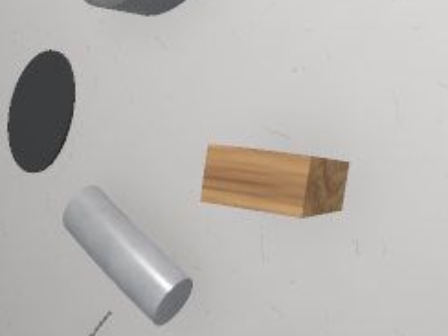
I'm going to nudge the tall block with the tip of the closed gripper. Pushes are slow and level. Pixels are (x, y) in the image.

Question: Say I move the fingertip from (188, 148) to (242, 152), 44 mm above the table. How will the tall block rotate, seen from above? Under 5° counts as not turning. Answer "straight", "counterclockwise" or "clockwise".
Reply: clockwise

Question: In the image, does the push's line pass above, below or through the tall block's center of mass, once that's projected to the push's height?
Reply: Above it

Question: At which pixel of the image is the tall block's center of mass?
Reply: (279, 179)

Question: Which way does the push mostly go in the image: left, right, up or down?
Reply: right
